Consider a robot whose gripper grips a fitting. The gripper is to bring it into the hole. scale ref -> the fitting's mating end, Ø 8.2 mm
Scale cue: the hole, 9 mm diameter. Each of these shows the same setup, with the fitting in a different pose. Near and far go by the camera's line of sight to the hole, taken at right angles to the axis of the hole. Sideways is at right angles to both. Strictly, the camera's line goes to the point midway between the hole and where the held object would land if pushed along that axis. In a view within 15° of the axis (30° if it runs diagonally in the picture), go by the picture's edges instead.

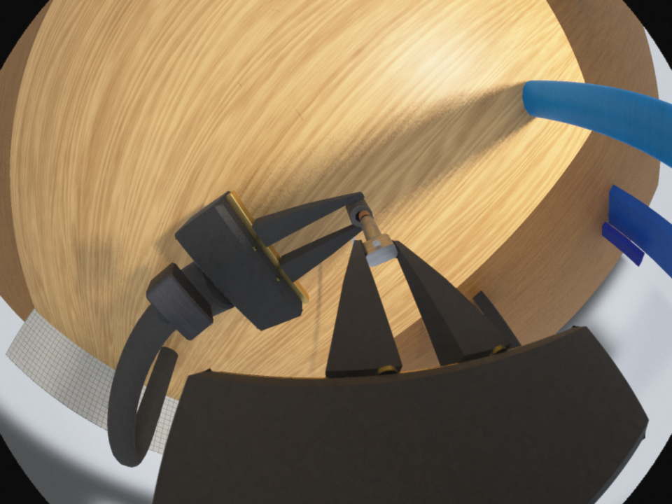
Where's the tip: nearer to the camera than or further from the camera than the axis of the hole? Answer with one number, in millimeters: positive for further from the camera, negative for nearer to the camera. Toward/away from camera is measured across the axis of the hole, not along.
-0.4
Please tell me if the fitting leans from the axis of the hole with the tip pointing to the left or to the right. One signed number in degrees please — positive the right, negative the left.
1
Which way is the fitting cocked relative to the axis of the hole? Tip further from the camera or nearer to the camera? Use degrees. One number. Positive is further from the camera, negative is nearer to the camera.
3
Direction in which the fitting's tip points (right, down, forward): [-0.05, -0.50, 0.87]

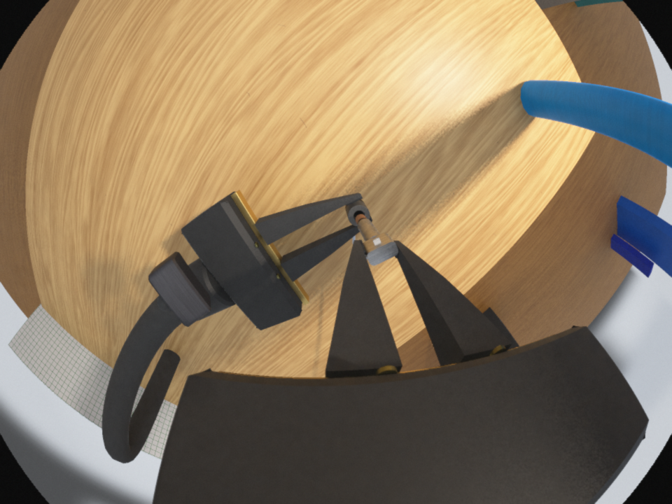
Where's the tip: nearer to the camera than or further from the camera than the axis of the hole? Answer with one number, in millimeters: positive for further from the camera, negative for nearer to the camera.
0.2
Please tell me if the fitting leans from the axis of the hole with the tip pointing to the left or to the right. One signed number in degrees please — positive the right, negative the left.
-3
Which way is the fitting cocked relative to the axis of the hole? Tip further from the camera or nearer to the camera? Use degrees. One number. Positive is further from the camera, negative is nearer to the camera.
1
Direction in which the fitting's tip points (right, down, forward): [-0.10, -0.43, 0.90]

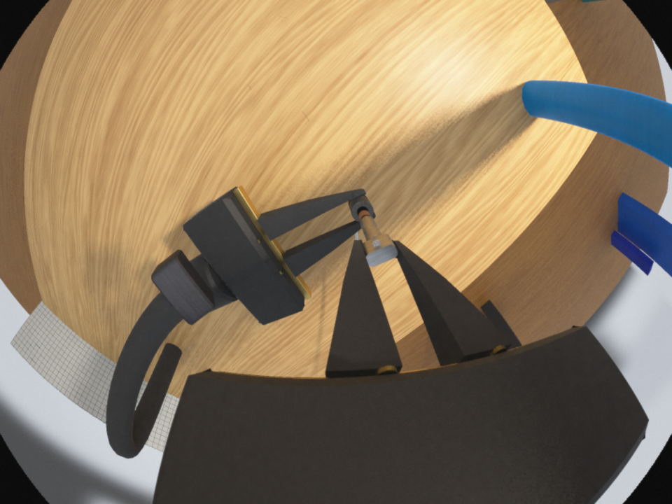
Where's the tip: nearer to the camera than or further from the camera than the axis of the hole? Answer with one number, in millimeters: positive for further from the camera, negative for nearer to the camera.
0.0
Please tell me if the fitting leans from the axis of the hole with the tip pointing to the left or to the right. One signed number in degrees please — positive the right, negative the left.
0
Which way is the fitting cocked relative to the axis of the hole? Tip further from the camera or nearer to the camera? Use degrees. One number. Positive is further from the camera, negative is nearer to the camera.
0
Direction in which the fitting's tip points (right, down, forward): [-0.05, -0.50, 0.87]

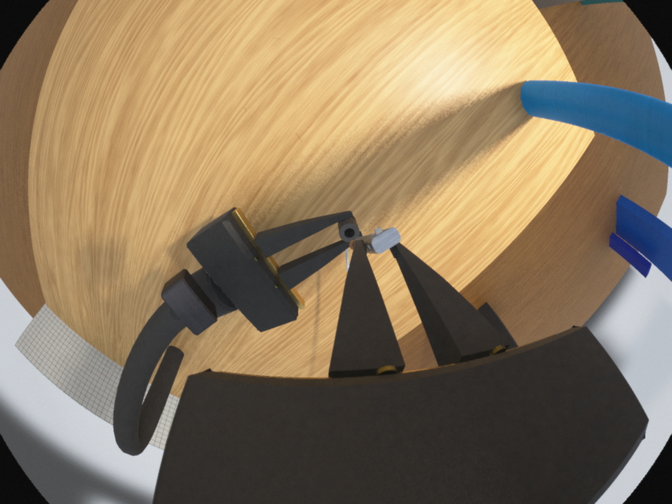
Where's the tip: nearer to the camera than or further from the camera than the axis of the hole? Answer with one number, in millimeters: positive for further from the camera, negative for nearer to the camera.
-0.3
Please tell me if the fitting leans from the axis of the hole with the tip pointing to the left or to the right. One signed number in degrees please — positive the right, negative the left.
-16
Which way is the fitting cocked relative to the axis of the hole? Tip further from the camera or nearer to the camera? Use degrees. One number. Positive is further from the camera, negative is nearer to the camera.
27
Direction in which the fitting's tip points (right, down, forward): [-0.21, 0.01, 0.98]

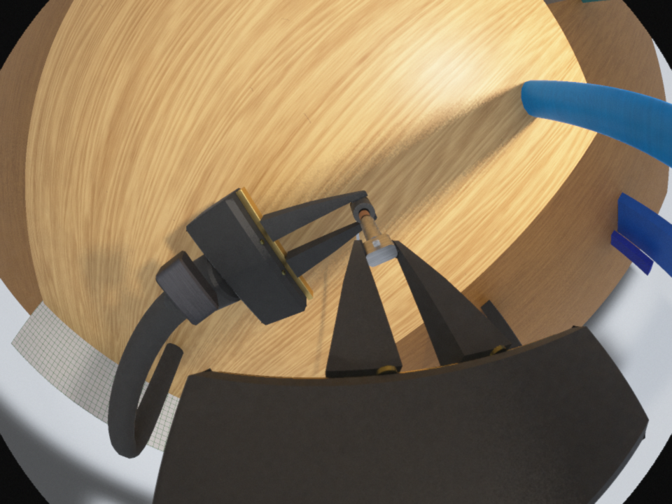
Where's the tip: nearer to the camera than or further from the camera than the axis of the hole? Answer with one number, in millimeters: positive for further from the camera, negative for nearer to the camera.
-2.5
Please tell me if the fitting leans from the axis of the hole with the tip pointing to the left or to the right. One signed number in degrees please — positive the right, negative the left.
0
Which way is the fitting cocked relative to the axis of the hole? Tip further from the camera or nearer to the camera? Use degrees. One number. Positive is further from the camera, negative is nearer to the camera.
0
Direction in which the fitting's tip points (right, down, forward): [-0.05, -0.50, 0.87]
